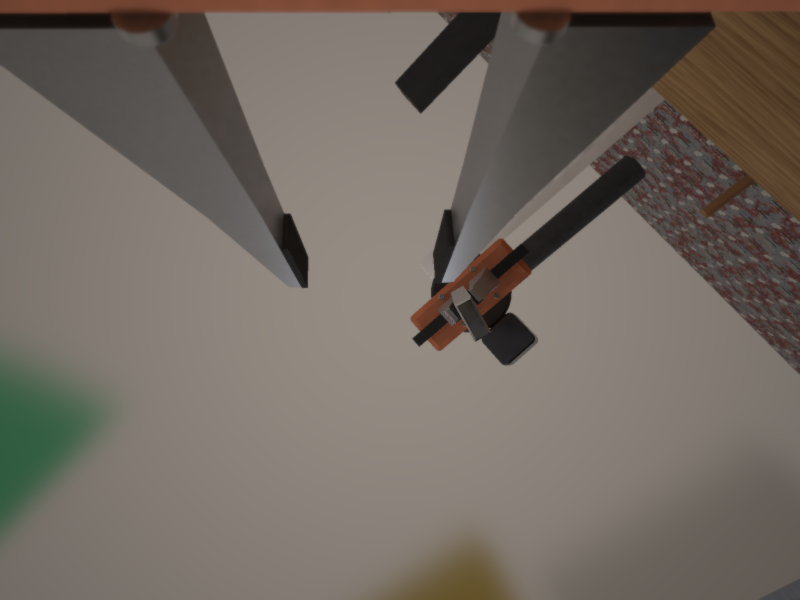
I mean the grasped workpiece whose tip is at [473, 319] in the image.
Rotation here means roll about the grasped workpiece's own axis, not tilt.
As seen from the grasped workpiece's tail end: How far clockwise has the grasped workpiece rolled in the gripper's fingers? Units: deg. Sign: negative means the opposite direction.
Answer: -13
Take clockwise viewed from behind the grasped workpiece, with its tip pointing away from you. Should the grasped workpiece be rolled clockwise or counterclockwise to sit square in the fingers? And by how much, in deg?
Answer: 13 deg clockwise
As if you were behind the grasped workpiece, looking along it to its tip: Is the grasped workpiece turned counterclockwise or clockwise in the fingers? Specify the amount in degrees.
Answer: 13 deg counterclockwise
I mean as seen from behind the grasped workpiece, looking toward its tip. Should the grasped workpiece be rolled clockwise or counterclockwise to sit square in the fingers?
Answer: clockwise
